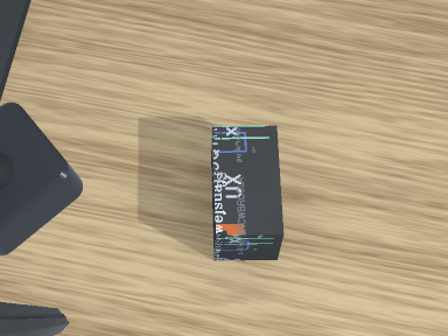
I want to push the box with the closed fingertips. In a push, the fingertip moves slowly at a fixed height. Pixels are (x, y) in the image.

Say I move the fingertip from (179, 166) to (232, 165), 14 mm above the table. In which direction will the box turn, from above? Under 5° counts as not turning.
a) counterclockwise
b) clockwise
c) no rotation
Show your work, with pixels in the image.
In the image, it goes mostly right.
The center of mass is at (245, 193). Projected to the push's height, it's at (244, 197).
The push's line passes above the center of mass.
Pushing right, above the center of mass, turns it clockwise.
Answer: b
